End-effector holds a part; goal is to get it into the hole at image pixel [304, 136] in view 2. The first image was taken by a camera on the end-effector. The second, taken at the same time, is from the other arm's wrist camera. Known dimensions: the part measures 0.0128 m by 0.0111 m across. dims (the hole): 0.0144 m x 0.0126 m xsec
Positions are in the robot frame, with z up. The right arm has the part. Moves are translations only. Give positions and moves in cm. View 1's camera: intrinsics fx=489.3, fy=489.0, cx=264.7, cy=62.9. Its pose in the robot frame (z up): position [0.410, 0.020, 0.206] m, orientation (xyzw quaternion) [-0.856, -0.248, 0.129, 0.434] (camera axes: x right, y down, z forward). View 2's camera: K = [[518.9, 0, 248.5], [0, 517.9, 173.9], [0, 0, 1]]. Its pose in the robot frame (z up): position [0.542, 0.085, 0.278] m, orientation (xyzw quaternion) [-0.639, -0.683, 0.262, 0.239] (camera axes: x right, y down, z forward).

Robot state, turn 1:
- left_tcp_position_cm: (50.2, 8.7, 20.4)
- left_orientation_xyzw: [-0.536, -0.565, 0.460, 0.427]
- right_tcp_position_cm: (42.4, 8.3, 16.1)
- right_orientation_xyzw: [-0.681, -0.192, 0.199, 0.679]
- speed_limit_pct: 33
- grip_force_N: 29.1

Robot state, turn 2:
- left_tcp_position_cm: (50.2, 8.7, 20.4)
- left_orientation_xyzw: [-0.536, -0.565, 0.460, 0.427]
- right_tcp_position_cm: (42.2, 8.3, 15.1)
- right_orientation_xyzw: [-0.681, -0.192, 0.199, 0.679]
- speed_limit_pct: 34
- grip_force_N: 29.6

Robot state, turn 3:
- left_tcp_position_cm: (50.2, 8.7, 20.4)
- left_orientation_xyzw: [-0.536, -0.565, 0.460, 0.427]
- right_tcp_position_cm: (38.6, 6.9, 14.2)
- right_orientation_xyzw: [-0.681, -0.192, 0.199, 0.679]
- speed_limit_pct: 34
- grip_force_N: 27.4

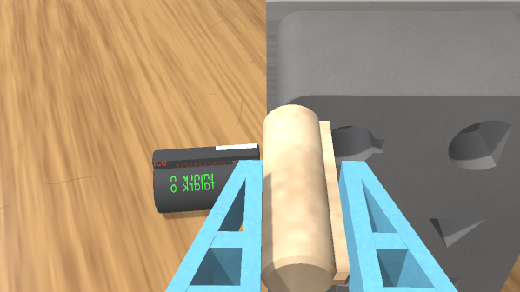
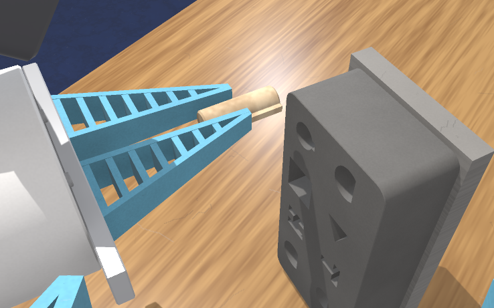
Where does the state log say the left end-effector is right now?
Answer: (50.2, 8.7, 20.4)
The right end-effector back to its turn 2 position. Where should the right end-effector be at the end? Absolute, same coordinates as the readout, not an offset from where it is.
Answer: (42.2, 8.3, 15.1)
